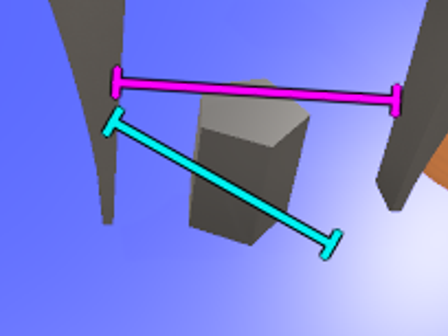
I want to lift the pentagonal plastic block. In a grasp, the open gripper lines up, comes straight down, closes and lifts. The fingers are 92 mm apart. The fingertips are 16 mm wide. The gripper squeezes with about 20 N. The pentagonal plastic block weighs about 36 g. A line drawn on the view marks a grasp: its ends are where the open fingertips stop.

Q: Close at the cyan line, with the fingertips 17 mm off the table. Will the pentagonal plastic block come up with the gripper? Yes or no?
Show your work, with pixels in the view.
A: Open fingertips: (113, 121) and (331, 244)
Way in: clear.
The fingers overlap it by 27 mm from their tips.
Width at the pads: 34 mm
Once gripped, the pads press on it head-on.
Weight: about 36 g
Center of mass: (241, 161), 9 mm horizontally from the middle of where it's gripped
The pads can hold that.
Answer: Yes
